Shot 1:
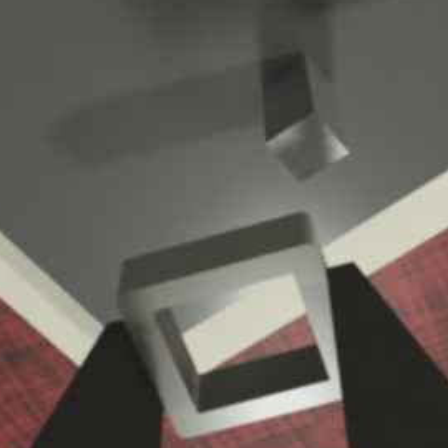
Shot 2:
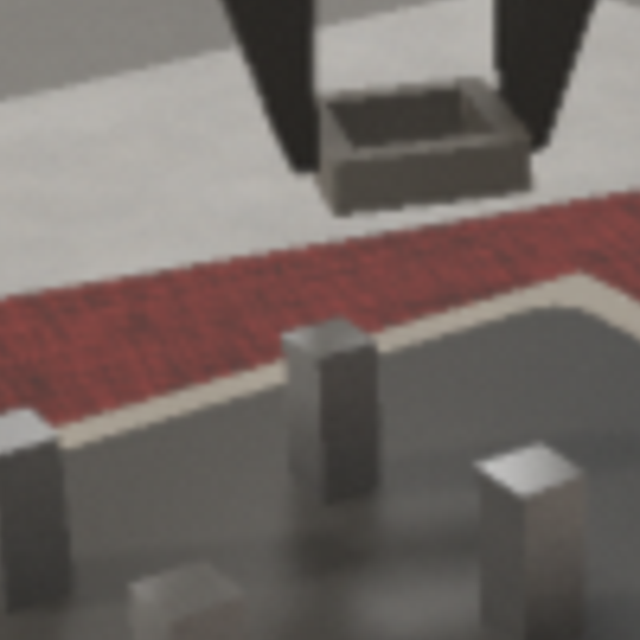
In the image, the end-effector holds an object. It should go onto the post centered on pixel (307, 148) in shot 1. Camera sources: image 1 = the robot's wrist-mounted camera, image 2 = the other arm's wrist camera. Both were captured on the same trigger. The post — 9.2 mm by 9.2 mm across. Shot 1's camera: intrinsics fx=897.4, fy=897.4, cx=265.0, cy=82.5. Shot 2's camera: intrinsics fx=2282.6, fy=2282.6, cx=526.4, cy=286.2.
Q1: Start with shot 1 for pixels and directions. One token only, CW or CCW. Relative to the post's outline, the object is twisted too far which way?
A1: CW
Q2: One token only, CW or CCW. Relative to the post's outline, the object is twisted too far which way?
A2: CW
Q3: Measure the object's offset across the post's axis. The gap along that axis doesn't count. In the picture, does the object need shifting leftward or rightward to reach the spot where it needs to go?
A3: It needs shifting rightward.
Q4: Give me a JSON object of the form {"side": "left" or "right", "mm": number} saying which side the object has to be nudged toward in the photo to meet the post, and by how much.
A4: {"side": "right", "mm": 11.5}
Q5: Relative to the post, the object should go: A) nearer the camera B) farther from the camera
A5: A
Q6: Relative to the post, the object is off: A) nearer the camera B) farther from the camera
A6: B
